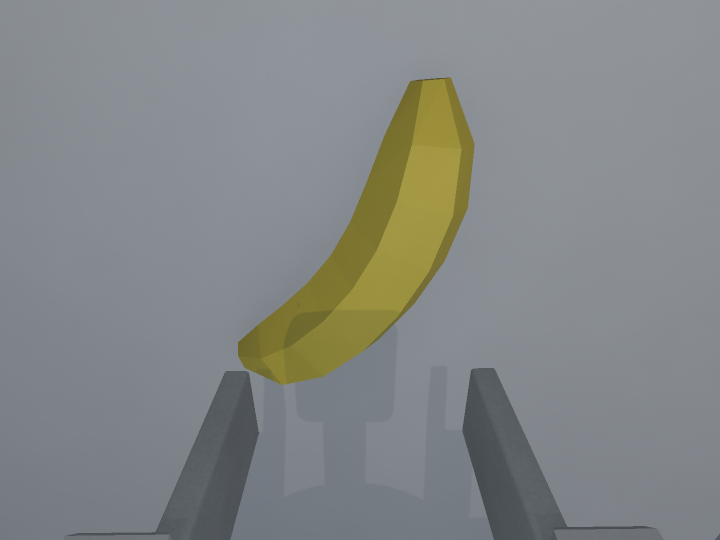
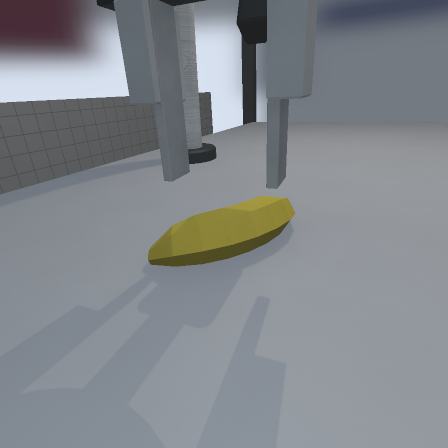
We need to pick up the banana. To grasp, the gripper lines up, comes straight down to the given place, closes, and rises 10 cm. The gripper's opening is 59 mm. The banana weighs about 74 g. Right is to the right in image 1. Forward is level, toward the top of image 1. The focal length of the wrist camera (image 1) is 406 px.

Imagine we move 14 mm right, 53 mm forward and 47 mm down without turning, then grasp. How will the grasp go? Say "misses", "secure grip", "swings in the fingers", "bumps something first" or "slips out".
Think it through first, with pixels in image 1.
Open fingertips: [311, 173] and [493, 171]
Their height above the table: 9 mm
Way in: clear.
The fingers overlap it by 21 mm from their tips.
Width at the pads: 35 mm
Once gripped, the pads press on it about 10° from head-on.
Weight: about 74 g
Center of mass: [362, 272], 38 mm horizontally from the middle of where it's gripped
The pads can hold that.
Answer: secure grip
